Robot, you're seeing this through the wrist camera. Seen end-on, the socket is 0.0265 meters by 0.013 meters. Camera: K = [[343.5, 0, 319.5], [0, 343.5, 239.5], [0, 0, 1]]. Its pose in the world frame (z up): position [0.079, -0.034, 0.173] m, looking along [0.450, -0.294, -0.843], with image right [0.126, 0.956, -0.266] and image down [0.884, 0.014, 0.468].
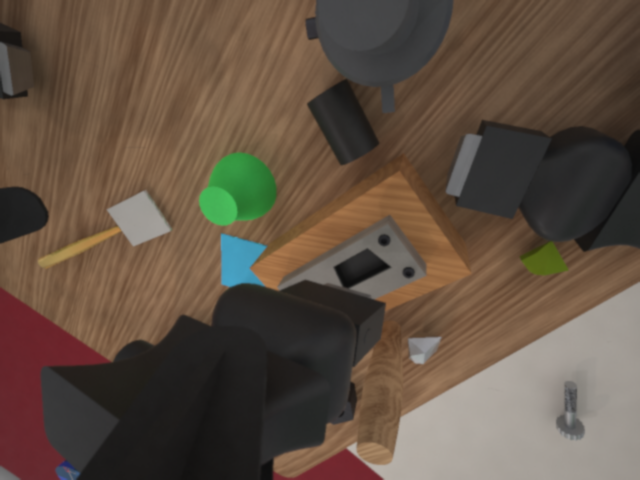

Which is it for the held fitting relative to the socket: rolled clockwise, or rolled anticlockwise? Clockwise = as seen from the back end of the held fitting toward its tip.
Clockwise
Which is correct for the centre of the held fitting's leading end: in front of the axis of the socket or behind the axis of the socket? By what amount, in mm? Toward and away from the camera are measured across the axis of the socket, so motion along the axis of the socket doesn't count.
Behind, 0.1 mm
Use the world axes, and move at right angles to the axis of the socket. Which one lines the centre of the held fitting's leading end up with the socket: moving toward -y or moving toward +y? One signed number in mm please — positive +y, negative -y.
-0.1
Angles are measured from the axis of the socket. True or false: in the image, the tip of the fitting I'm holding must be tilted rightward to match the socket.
False
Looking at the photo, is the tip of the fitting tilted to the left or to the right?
To the right.
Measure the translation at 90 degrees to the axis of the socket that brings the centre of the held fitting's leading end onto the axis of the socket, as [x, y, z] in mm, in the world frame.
[-0.1, -0.1, 0.0]
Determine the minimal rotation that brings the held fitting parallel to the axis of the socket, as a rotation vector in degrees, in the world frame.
[-13, 20, 0]
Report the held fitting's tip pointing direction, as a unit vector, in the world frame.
[0.34, 0.22, -0.92]
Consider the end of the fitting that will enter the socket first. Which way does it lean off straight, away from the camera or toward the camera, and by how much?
Away from the camera, 15.1°
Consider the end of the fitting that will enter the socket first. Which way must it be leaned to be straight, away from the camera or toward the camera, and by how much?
Toward the camera, 15.1°
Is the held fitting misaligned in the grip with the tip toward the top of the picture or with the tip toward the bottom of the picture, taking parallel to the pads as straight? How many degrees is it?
Down, 13.7°
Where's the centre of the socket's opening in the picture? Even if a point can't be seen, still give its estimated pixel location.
(358, 268)
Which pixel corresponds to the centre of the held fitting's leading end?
(347, 303)
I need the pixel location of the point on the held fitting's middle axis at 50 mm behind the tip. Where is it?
(271, 354)
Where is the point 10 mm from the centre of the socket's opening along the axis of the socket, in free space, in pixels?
(354, 281)
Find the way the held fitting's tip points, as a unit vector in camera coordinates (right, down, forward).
[0.50, -0.13, 0.86]
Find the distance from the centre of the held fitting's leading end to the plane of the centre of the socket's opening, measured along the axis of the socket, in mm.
25.5 mm
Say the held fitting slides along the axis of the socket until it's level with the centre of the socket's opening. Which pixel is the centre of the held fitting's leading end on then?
(358, 269)
